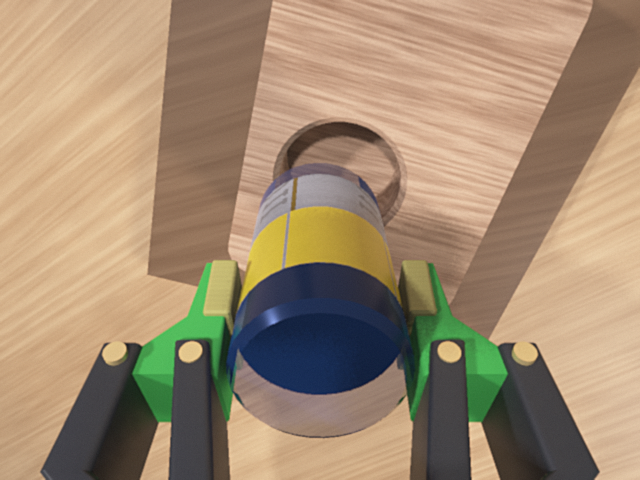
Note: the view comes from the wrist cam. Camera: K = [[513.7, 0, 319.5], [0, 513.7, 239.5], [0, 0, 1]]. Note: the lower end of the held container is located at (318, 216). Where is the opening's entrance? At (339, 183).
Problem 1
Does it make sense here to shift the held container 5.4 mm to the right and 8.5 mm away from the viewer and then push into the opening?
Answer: No. That move goes the wrong way. Tilt the held container's tail end 4 degrees to the left, pivoting on its leading end. Move the held container 5.4 mm to the right and 8.5 mm toward the viewer. Then push it straight in.

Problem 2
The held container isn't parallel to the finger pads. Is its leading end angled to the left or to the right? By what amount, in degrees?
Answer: 0 degrees

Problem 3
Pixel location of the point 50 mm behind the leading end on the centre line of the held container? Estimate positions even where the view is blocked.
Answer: (320, 313)

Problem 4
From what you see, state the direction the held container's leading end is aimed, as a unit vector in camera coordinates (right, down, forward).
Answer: [-0.01, -0.50, 0.86]

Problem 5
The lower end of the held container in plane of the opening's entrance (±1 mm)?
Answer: No

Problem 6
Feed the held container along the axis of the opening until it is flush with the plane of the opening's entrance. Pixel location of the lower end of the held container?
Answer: (320, 204)
